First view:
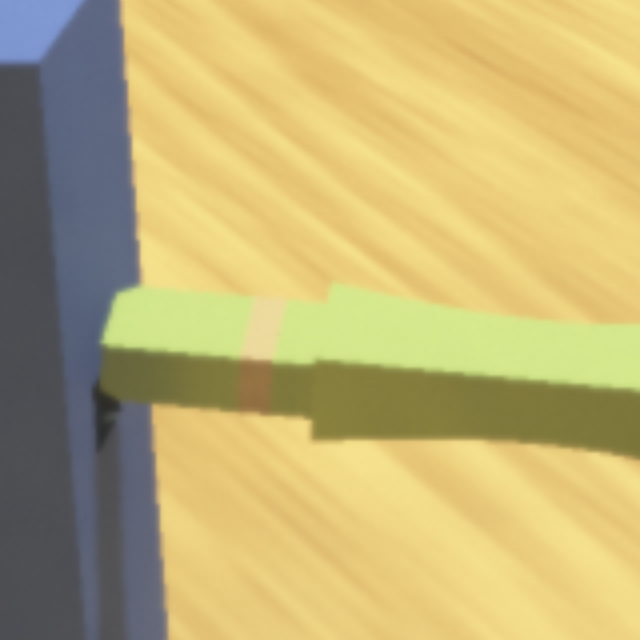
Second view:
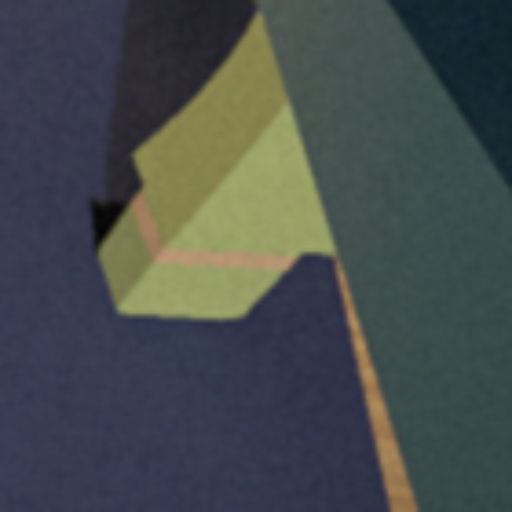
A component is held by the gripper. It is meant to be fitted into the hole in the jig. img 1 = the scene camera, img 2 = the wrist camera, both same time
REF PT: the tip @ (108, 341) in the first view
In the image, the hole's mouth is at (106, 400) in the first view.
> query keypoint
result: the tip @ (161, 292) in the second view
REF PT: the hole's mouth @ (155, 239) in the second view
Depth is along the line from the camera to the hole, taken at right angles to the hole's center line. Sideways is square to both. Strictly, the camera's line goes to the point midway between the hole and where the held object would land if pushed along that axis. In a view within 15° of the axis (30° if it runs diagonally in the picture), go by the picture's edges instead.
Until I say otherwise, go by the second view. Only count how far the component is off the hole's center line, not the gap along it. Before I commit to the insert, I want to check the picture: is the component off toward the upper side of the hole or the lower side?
It's off toward the lower side in the picture.
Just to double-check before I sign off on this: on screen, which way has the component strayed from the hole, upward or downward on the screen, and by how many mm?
Downward, 4.2 mm
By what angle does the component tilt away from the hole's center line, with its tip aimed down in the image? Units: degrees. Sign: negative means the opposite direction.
7
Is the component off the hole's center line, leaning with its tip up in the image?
No
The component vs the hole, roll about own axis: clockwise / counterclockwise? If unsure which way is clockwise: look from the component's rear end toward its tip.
Counterclockwise
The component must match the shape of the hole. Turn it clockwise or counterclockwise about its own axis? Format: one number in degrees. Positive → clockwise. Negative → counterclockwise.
10
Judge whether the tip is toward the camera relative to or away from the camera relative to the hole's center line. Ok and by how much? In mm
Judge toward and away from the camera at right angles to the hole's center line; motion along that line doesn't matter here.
Toward, 4.5 mm
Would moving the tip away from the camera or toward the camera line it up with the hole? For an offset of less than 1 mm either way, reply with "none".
Away
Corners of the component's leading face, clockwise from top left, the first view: (116, 293), (115, 338), (100, 389), (101, 344)
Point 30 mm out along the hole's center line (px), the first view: (401, 397)
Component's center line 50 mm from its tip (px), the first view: (603, 387)
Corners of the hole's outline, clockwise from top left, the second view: (88, 195), (215, 223), (225, 286), (95, 256)
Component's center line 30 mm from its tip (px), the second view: (267, 160)
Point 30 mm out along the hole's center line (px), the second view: (279, 141)
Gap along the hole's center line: 0.6 mm
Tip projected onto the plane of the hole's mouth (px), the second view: (159, 293)
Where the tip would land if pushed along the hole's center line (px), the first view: (103, 341)
